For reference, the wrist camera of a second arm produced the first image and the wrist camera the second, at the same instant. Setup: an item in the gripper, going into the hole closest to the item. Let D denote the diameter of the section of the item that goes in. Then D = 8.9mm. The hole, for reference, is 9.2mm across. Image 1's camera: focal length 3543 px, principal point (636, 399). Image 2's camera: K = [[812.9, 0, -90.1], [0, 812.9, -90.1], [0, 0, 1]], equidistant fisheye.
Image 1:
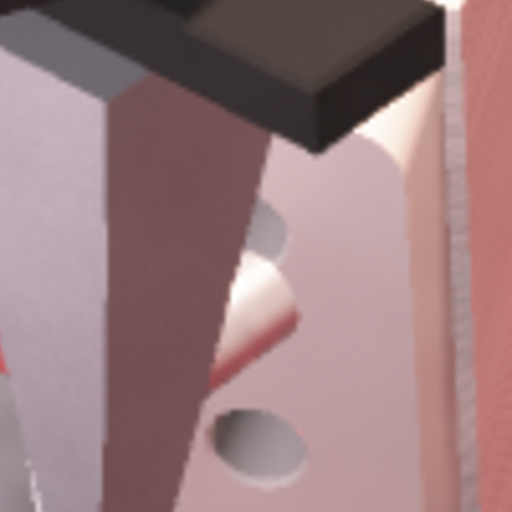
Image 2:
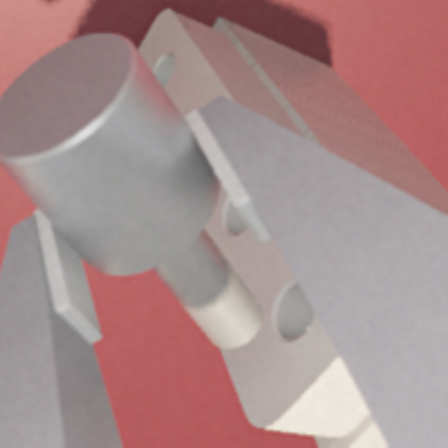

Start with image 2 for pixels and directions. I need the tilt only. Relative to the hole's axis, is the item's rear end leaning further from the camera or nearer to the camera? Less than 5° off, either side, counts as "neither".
Nearer
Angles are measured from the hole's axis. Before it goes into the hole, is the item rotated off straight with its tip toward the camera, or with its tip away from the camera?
It's rotated with its tip away from the camera.
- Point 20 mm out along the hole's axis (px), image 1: (179, 376)
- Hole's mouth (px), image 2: (293, 310)
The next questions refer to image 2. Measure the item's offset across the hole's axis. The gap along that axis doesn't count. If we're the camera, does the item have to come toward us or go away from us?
toward us
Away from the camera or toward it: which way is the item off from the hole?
away
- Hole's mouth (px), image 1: (235, 232)
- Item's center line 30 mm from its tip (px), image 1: (21, 470)
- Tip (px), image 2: (235, 323)
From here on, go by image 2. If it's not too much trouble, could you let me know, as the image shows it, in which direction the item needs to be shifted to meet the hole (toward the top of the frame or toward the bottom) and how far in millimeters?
Toward the top of the frame, 4.0 mm
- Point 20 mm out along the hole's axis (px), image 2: (192, 283)
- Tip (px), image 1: (261, 294)
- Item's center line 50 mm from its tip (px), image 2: (66, 105)
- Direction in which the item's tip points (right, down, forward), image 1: [0.62, -0.52, 0.59]
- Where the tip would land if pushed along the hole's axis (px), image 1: (284, 234)
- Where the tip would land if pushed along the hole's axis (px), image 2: (276, 332)
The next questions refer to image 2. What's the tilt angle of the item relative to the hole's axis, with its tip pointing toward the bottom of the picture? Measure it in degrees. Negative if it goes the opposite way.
+22.8
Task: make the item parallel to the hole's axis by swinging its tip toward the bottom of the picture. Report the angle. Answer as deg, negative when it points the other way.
-22.8
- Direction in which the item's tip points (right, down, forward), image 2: [0.60, 0.77, 0.23]
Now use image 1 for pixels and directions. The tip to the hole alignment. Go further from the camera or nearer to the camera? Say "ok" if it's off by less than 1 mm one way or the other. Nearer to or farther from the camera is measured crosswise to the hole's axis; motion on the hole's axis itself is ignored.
Further
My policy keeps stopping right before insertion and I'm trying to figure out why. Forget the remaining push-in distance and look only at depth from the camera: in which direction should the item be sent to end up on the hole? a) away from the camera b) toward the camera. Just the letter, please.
a
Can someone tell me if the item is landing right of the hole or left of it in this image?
It's landing right of it.
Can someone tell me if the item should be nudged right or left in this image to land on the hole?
It should be nudged left.
